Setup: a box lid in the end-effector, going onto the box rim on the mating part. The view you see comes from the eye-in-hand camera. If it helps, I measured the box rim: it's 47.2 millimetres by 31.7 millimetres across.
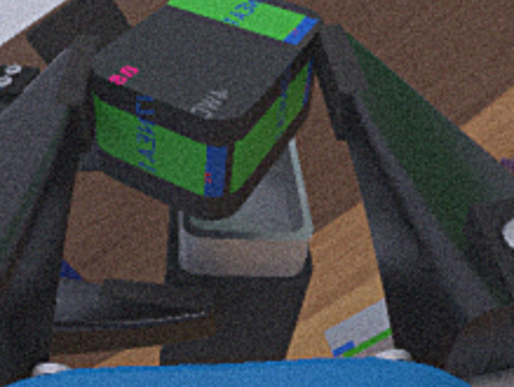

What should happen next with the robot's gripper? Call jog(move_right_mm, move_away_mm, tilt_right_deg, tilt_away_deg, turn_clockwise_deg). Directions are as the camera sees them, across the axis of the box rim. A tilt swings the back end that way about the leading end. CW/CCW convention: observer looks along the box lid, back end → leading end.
jog(9.8, 1.3, 2, 3, -31)

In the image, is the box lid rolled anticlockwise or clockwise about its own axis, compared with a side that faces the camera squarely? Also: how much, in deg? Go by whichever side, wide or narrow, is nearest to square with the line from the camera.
Clockwise, 28°

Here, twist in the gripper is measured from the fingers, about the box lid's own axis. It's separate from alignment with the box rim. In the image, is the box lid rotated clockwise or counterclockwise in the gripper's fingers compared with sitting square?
clockwise

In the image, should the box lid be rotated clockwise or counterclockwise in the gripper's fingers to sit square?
counterclockwise

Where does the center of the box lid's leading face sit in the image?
(209, 135)

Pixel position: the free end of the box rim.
(243, 175)

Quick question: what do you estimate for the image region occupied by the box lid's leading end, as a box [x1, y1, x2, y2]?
[86, 65, 316, 231]

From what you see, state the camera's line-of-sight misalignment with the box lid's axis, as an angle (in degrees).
50°

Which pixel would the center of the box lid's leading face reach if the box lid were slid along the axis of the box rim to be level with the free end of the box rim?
(205, 174)

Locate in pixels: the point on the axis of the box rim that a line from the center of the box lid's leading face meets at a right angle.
(249, 137)

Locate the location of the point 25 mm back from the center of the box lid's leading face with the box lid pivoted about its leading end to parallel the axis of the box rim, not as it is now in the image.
(218, 48)
